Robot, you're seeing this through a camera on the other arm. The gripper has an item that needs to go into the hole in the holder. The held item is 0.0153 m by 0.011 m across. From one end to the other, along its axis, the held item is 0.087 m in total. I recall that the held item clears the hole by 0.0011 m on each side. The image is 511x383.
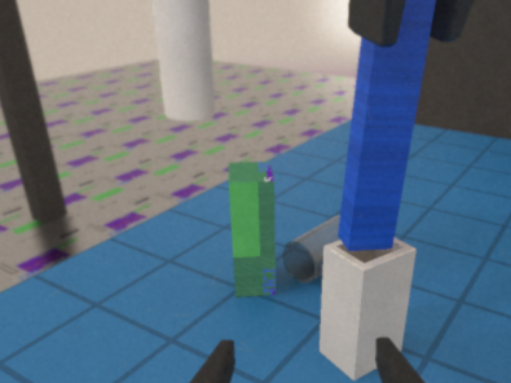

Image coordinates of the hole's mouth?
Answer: [370, 246]

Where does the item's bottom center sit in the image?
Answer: [364, 243]

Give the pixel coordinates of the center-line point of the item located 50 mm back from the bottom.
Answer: [386, 88]

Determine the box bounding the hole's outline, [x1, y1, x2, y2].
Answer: [337, 232, 402, 262]

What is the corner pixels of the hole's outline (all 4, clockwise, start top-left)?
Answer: [337, 246], [375, 232], [402, 247], [364, 262]

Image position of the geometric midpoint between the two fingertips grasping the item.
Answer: [402, 37]

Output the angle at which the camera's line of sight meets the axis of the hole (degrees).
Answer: 61°

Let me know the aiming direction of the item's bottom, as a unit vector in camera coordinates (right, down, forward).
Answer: [-0.07, 0.88, 0.46]

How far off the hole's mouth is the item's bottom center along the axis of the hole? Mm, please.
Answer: 2.1 mm

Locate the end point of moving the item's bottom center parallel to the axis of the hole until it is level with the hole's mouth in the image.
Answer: [363, 248]

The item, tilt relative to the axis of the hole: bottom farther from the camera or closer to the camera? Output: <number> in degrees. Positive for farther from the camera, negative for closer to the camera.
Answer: -3

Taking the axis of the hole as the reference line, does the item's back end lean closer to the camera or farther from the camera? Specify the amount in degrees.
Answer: Farther, 3°

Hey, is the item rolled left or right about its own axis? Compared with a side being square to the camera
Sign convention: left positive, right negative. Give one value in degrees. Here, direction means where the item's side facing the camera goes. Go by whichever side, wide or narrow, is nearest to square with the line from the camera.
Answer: -24

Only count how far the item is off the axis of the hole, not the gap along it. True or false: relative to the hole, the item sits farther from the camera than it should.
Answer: False

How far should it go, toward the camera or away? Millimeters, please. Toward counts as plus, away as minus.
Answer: -2.0 mm

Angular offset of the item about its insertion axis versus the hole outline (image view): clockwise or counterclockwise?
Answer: clockwise

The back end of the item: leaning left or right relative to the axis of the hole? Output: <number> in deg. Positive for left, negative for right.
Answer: -3

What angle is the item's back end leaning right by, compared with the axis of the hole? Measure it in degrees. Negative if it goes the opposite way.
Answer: +3

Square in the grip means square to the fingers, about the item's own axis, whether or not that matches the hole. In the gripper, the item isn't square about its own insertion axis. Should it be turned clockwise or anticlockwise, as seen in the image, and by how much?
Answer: anticlockwise, 18°

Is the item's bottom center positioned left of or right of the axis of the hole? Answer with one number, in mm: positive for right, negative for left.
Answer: -2.0

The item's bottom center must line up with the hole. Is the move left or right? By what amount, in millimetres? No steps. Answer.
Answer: Right, 2.0 mm
